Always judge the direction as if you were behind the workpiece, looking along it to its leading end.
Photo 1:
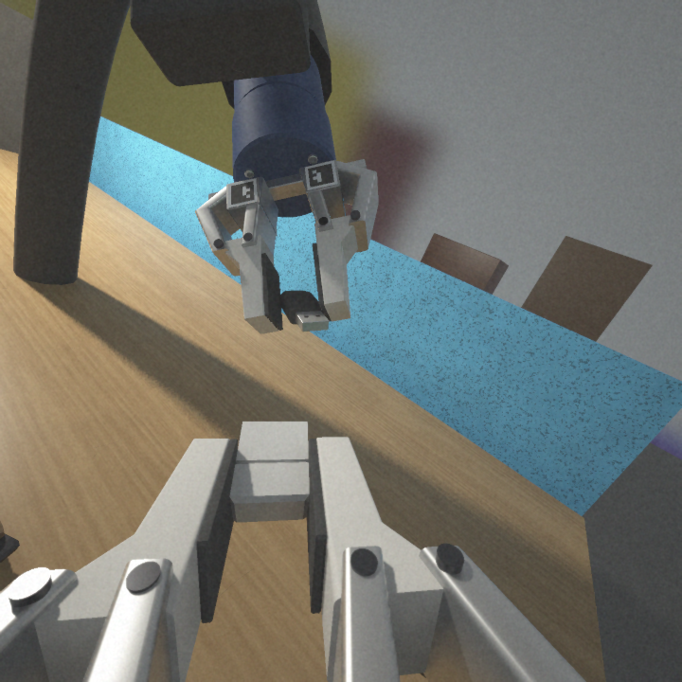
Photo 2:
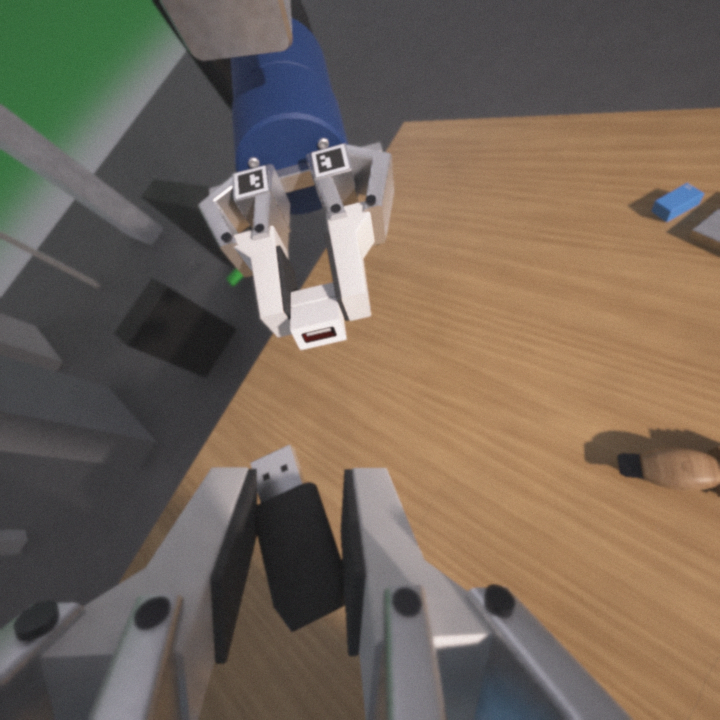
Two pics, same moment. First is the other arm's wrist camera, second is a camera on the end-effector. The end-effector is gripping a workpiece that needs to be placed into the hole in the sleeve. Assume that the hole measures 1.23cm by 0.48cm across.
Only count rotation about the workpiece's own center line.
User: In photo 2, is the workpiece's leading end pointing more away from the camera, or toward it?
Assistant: away

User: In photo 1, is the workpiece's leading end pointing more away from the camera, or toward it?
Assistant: toward

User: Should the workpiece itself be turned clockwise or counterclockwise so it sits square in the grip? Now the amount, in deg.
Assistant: clockwise, 17°
